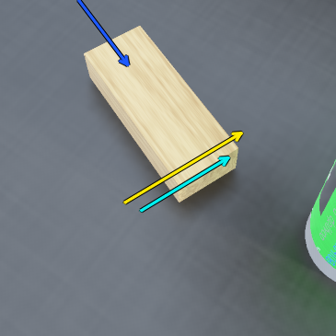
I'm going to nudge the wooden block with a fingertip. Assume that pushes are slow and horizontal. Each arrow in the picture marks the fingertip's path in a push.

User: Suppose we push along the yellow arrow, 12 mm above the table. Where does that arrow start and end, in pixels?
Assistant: From [125, 202] to [241, 133]

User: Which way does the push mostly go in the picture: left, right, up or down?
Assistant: right

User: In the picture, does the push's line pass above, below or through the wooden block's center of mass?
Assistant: Below it

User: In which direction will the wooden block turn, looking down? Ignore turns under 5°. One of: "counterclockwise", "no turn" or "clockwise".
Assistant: counterclockwise
